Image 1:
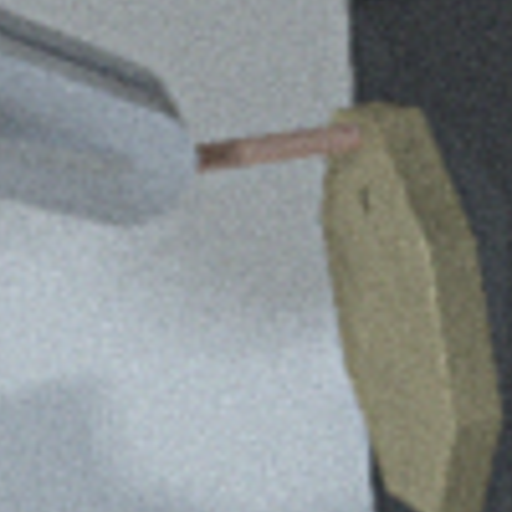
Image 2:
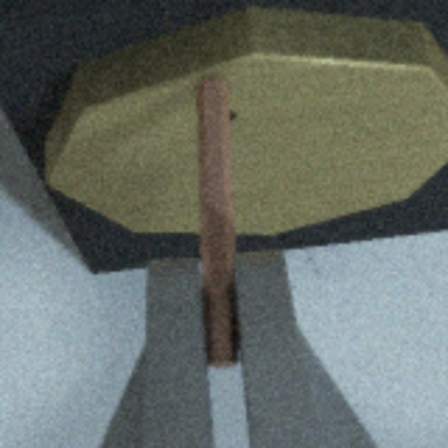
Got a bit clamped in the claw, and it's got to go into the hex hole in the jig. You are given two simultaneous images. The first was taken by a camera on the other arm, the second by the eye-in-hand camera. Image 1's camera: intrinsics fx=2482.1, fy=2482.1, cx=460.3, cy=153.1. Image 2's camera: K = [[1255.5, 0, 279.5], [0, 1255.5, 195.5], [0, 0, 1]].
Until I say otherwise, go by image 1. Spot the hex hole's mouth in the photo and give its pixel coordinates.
(364, 197)

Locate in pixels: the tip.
(359, 135)

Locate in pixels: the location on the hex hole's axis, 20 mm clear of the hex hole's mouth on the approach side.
(203, 227)

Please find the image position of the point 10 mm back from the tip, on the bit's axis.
(277, 147)

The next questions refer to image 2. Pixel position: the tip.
(212, 84)

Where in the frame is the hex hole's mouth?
(219, 116)

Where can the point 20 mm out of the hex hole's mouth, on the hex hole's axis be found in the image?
(238, 286)

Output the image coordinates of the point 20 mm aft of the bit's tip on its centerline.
(218, 264)

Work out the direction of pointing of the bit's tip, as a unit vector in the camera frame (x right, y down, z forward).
[-0.05, -0.93, 0.38]

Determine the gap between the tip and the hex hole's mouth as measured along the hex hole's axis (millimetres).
0.2

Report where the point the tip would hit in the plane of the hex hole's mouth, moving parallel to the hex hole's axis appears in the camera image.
(212, 82)

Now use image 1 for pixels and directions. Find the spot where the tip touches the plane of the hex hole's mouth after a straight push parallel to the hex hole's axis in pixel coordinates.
(361, 135)

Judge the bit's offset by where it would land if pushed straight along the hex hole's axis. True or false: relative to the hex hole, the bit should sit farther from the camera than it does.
True

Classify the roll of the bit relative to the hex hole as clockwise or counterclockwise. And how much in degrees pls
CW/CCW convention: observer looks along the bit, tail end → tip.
Hard to tell from this view: probably between 29 degrees clockwise and 5 degrees counterclockwise. I'd look again from closer, or from another side.

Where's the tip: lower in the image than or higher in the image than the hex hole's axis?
Higher

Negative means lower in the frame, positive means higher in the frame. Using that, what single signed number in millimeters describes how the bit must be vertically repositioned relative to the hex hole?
-7.5 mm

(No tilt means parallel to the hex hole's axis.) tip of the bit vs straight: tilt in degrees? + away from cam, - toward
-3°

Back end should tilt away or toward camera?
toward

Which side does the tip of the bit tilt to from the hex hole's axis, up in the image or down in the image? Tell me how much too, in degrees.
2 degrees down
